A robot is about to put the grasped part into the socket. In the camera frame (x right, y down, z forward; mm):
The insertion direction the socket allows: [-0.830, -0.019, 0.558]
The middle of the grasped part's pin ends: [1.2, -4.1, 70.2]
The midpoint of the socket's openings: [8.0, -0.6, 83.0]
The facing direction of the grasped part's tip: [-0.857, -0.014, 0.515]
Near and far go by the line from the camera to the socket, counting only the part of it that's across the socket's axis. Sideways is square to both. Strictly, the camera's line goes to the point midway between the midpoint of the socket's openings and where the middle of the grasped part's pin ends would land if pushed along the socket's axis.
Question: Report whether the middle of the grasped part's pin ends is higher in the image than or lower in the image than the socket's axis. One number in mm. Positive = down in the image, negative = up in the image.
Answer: -3.8
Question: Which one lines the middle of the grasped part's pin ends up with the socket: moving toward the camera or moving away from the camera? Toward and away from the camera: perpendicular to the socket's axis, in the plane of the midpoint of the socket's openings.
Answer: away
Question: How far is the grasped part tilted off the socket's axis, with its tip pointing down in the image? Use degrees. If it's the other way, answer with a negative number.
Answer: 0
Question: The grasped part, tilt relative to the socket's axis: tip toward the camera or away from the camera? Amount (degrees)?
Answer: 3 degrees toward
